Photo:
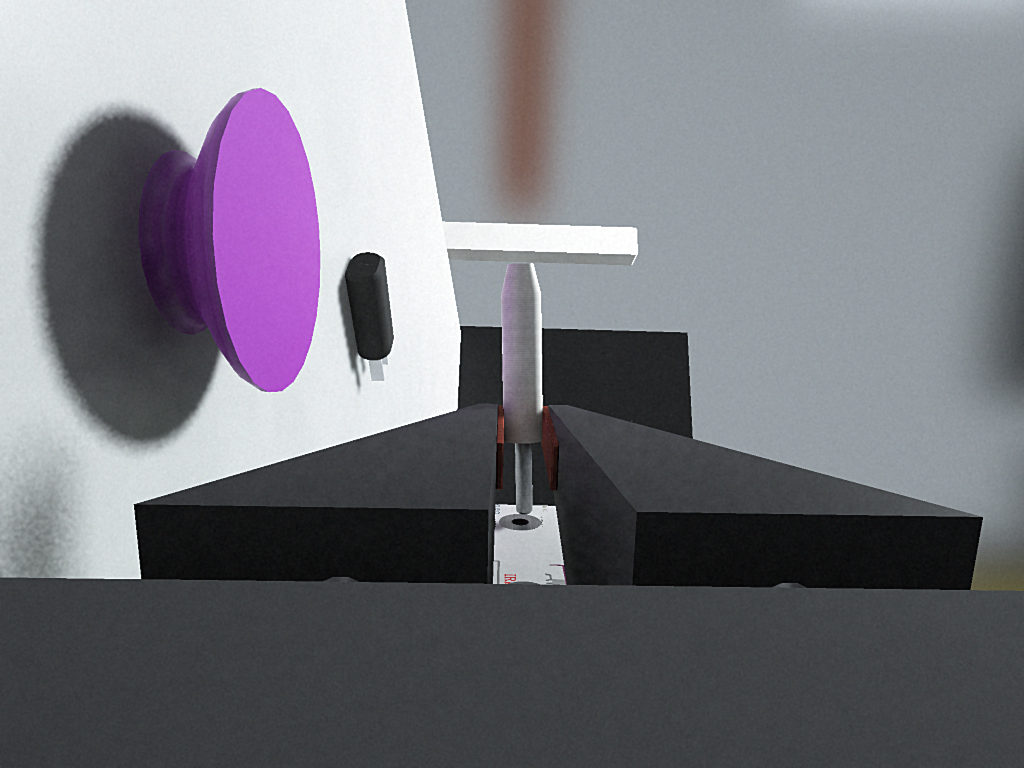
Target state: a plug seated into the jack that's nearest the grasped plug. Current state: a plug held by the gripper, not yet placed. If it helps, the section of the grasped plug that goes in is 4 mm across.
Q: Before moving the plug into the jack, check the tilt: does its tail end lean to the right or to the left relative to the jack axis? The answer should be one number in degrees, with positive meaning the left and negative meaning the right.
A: 3
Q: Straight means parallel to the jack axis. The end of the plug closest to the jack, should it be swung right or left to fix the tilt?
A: It should be swung left.
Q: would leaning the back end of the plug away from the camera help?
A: no
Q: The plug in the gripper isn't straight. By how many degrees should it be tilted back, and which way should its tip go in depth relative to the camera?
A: 4°, tip away from the camera
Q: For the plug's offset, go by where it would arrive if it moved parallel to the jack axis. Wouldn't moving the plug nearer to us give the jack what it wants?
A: Yes
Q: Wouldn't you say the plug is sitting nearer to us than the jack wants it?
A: No
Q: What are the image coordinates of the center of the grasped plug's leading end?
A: (524,512)
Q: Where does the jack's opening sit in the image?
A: (520,522)
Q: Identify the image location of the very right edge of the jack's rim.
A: (529,522)
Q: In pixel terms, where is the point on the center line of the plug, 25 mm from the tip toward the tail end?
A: (522,411)
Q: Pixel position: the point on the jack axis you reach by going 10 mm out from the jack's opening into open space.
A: (521,482)
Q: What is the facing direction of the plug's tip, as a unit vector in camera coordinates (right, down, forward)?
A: [0.02, 1.00, 0.10]
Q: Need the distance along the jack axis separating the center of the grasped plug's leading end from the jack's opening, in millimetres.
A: 1.6
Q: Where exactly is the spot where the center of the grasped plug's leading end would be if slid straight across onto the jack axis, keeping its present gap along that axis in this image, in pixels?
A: (520,515)
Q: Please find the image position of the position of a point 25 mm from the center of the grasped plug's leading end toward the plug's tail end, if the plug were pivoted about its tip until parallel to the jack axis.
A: (527,412)
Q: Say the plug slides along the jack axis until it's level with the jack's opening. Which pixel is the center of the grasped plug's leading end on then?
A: (524,519)
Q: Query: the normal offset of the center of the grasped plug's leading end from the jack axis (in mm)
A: 2.2
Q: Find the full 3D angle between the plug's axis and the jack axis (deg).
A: 5
